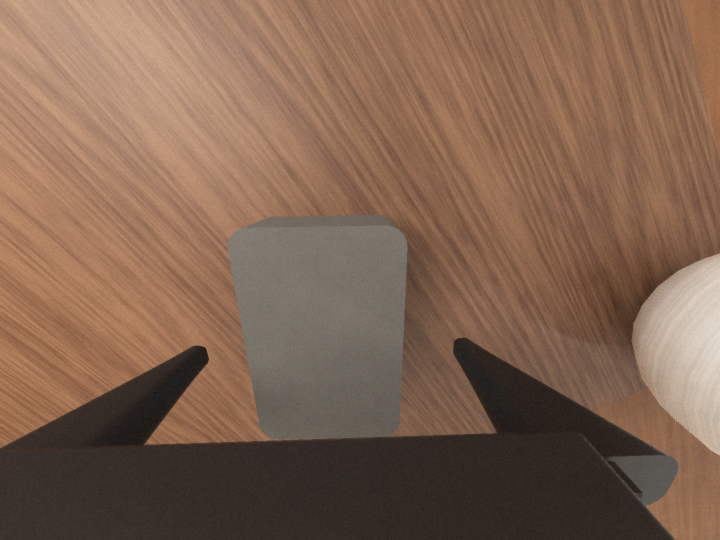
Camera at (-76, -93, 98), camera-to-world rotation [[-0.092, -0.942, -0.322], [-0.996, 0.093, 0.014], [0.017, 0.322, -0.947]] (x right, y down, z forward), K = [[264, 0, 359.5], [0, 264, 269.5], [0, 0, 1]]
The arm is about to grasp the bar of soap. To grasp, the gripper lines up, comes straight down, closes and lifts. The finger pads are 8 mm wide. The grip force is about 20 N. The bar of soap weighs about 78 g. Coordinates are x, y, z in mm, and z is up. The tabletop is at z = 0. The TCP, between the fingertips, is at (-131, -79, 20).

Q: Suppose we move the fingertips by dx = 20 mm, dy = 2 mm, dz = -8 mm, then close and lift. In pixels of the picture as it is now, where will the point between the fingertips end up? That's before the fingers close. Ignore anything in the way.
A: (320, 289)

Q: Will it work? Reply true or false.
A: true

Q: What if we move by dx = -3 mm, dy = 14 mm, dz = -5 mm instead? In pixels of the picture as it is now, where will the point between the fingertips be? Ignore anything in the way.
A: (294, 351)

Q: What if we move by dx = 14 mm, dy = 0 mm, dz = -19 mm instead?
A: (330, 292)
